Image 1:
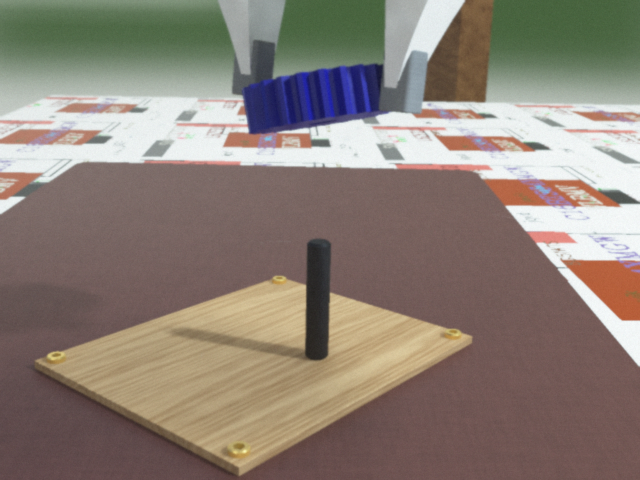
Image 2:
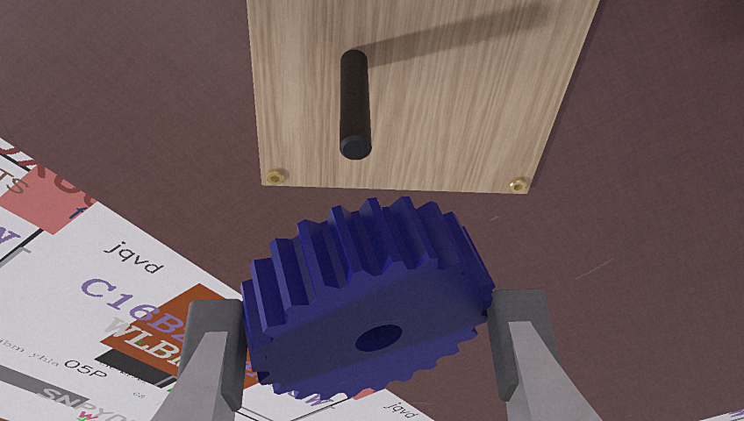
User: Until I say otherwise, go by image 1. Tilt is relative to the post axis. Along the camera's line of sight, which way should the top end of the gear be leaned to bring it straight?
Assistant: Toward the camera

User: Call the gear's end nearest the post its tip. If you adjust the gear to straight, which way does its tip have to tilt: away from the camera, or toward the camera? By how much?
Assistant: Away from the camera, 11 degrees

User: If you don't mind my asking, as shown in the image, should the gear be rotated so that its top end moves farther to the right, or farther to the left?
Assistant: Its top end should move 10° farther to the right.
